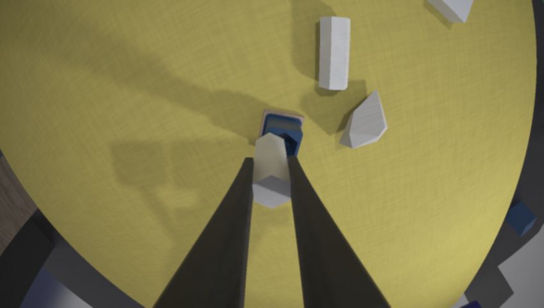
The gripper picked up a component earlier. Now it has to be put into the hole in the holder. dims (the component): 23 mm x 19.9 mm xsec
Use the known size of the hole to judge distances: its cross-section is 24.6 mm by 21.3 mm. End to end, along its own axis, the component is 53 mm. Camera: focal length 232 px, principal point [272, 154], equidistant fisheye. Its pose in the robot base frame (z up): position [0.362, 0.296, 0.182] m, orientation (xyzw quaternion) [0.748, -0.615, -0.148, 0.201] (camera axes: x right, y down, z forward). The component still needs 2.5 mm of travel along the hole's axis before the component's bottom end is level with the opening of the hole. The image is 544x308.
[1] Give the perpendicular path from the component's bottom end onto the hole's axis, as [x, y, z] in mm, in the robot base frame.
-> [-0.1, -9.1, 0.0]
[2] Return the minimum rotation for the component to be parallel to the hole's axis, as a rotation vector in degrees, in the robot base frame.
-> [0, 0, 0]
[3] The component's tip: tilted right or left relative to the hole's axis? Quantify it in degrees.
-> 0 deg
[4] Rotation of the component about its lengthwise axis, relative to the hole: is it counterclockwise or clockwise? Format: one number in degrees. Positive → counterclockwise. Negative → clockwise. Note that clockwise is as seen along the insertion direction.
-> 13
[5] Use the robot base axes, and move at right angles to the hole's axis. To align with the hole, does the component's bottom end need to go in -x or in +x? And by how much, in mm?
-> -x, 0.1 mm
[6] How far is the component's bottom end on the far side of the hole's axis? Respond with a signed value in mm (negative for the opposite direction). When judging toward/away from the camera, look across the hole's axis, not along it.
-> -2.6
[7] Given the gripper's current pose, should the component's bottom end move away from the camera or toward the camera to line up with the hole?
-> Away
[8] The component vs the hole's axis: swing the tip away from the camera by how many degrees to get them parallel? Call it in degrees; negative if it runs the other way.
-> 0
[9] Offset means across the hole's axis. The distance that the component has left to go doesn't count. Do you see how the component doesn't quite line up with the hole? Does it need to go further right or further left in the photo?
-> It needs to go further right.
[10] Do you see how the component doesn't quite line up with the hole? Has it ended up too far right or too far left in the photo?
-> It's ended up too far left.
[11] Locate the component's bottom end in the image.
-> [270, 146]
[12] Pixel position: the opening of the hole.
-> [282, 147]
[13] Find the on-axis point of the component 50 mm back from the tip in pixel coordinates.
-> [271, 189]
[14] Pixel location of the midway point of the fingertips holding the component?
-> [271, 168]
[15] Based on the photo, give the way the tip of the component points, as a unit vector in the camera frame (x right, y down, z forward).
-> [-0.03, -0.48, 0.88]
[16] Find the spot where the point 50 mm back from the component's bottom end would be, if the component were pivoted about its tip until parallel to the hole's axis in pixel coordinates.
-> [271, 189]
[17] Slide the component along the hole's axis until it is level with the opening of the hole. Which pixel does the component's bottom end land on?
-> [270, 145]
